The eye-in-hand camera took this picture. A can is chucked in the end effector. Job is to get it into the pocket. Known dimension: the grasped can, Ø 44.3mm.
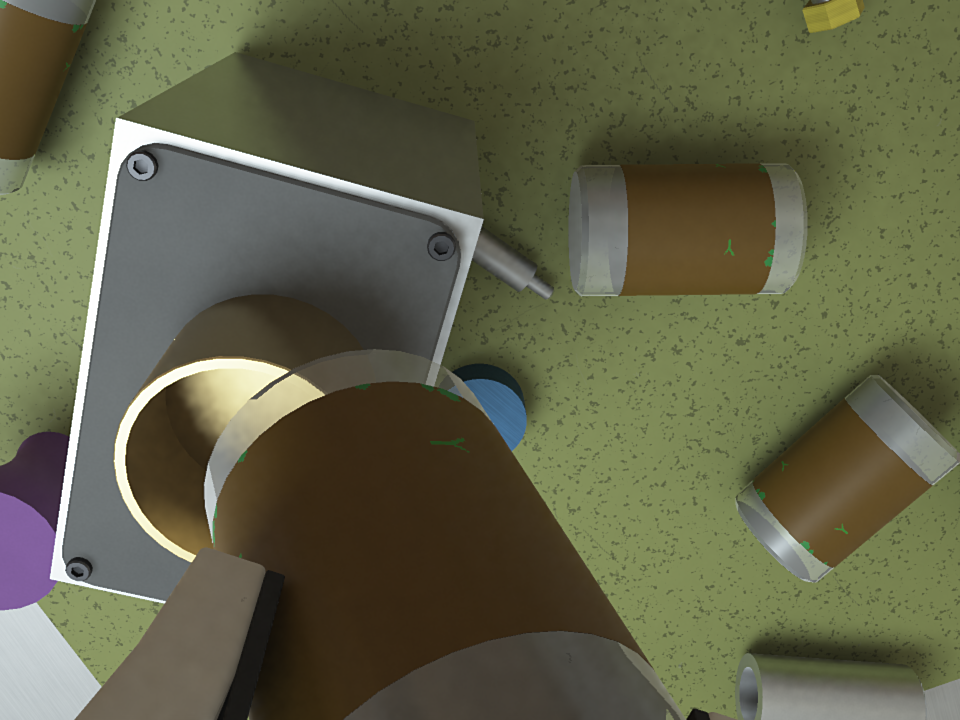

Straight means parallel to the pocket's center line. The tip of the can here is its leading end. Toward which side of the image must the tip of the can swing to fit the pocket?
Right

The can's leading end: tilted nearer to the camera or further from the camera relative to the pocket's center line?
nearer

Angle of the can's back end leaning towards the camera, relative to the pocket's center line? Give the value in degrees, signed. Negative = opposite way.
-1.6

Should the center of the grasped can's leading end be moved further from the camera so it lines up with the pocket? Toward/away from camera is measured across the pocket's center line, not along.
yes

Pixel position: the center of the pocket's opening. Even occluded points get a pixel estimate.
(239, 471)

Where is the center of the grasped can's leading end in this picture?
(350, 468)

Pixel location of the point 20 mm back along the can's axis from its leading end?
(385, 553)

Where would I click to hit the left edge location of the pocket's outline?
(127, 439)

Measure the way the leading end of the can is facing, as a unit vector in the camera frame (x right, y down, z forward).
[-0.35, -0.50, 0.79]

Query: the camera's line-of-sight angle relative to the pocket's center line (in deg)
31.8

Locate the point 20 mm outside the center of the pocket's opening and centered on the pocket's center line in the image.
(219, 523)

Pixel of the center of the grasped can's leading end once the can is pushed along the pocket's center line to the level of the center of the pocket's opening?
(374, 345)

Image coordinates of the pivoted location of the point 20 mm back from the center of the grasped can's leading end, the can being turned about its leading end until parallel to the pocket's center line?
(336, 541)
